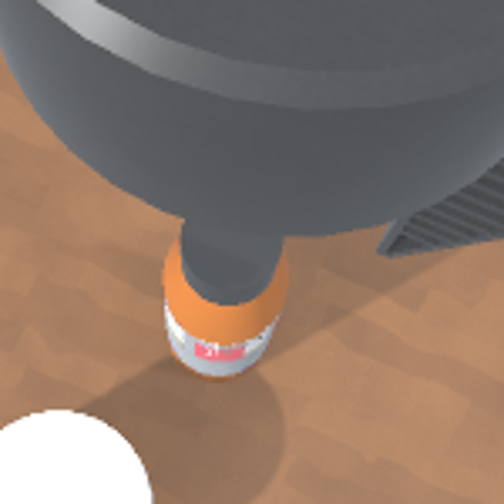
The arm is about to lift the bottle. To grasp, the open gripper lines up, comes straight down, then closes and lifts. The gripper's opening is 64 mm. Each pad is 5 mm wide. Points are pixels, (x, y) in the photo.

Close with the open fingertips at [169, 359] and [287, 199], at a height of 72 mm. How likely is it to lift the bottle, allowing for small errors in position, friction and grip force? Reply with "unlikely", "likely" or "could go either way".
likely
